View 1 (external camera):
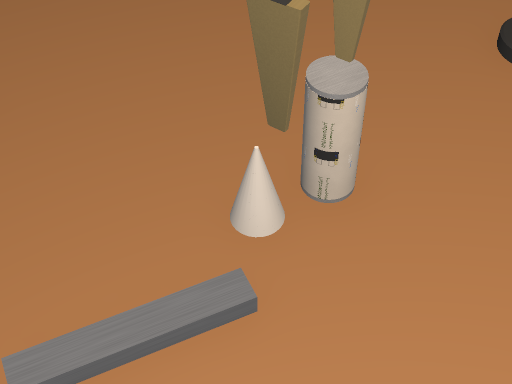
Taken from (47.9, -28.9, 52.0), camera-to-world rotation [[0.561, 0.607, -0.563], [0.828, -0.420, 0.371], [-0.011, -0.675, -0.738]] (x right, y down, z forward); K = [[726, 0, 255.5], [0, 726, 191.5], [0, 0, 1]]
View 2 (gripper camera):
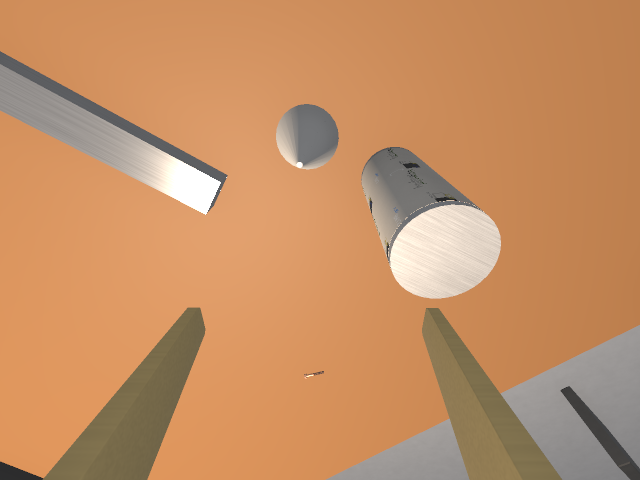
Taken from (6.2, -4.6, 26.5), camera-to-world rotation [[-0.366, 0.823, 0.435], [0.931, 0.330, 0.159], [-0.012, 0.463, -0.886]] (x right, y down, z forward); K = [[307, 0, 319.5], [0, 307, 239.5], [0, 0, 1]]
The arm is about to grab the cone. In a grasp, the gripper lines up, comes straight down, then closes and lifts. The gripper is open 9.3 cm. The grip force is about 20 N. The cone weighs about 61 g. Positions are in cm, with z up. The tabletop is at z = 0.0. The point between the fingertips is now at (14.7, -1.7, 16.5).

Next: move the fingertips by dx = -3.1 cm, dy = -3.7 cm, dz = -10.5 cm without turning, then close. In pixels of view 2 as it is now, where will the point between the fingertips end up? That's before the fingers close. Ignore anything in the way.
(283, 159)

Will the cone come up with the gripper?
Yes

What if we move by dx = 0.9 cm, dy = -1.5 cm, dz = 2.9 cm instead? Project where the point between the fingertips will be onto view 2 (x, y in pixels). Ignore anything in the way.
(260, 383)

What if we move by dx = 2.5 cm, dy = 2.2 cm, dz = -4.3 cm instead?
(334, 310)

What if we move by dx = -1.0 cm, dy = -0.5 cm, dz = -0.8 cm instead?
(309, 286)

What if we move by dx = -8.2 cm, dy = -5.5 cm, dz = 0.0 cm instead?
(232, 51)

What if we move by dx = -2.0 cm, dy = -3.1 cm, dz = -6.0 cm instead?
(276, 202)

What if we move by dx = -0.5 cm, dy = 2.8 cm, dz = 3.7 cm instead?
(395, 412)

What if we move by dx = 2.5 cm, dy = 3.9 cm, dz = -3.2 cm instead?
(362, 331)

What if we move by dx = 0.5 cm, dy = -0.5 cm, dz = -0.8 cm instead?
(298, 312)
